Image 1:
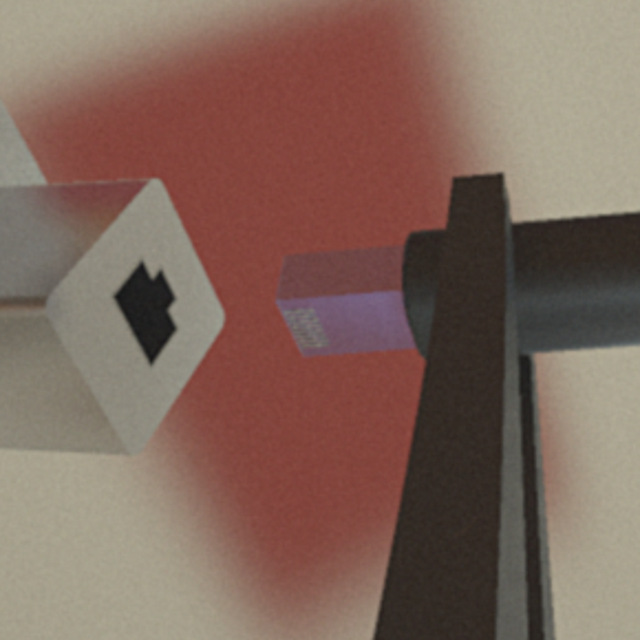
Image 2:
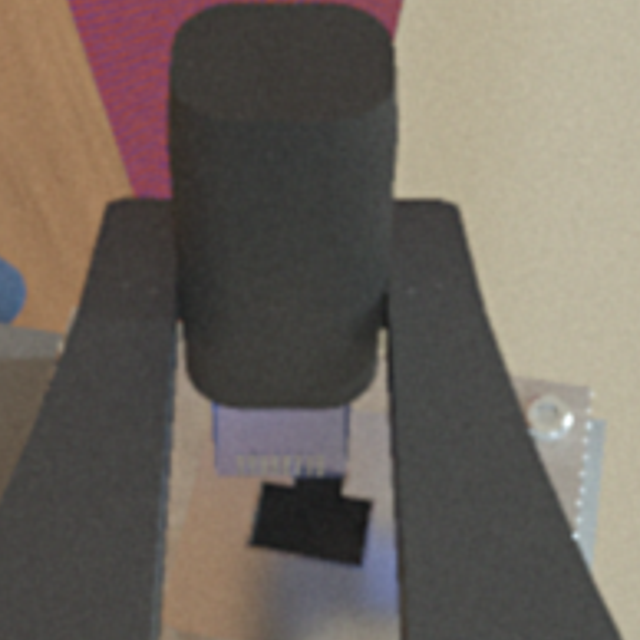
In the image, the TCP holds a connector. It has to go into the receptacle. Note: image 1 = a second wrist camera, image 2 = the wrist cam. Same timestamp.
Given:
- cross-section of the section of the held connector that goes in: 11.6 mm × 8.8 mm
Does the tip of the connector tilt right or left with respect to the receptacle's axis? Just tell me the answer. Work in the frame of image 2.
left
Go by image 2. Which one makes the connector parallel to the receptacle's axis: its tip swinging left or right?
right
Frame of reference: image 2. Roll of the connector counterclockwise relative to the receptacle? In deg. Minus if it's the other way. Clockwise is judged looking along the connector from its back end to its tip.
13
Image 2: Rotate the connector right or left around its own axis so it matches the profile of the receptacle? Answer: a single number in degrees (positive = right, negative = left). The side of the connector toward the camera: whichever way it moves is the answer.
-13
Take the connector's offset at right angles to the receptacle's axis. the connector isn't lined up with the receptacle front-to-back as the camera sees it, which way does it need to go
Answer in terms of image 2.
forward, toward the camera
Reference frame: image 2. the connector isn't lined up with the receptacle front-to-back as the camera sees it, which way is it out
back, away from the camera
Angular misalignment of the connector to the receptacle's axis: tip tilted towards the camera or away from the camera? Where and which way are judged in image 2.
towards
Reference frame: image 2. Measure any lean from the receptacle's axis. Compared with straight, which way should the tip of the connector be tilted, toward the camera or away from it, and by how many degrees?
Away from the camera, 7°
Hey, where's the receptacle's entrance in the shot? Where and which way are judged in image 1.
x=146, y=313
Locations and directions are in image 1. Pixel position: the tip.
x=293, y=306
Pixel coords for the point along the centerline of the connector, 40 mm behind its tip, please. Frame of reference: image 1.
x=626, y=279
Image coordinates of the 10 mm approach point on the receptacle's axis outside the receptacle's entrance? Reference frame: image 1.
x=214, y=313
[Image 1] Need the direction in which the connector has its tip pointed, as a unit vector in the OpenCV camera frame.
[-0.99, 0.10, 0.10]
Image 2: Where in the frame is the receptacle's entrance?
x=310, y=523
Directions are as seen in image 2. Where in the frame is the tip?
x=281, y=444
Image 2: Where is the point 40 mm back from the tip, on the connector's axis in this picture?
x=282, y=152
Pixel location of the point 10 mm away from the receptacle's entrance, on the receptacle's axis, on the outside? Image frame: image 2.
x=299, y=491
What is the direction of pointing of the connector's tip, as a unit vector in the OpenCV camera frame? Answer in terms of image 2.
[0.00, 0.71, 0.70]
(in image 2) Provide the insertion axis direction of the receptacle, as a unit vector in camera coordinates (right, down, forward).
[0.12, 0.57, 0.81]
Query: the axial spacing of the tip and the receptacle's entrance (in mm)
21.0 mm
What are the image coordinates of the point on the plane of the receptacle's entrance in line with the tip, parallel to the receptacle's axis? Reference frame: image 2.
x=306, y=516
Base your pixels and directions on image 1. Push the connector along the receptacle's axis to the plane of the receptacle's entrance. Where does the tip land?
x=146, y=307
